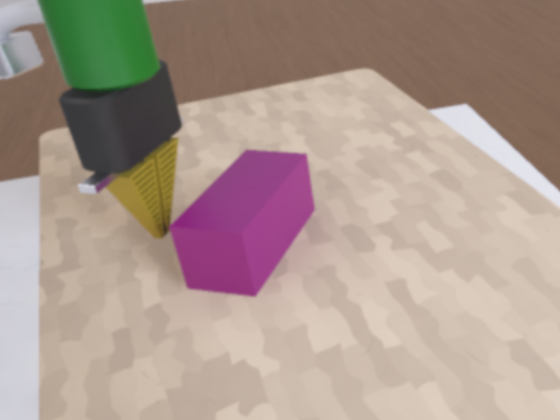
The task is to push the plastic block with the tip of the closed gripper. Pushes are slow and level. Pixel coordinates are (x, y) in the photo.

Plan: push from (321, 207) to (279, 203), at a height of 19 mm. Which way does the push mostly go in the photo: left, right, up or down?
left

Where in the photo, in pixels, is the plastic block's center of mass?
(250, 217)

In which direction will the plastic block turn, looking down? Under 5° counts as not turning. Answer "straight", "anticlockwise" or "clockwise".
anticlockwise
